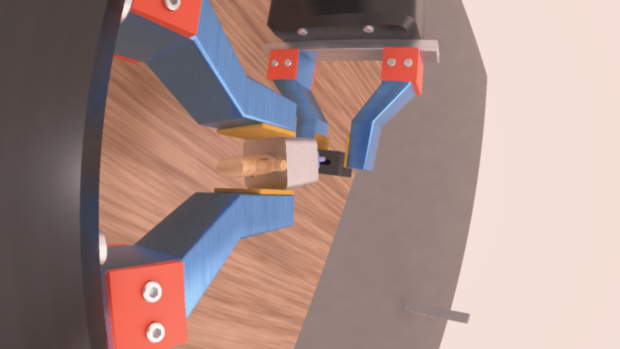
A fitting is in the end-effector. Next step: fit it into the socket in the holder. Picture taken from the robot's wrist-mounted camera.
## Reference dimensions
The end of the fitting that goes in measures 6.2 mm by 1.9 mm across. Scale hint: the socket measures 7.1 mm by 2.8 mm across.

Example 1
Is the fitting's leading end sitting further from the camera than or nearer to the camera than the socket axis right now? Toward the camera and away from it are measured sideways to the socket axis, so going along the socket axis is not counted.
nearer
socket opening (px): (323, 161)
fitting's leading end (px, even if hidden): (319, 159)
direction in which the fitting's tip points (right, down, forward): [0.47, -0.08, 0.88]
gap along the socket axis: 20.3 mm
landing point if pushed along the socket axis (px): (335, 163)
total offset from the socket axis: 6.0 mm
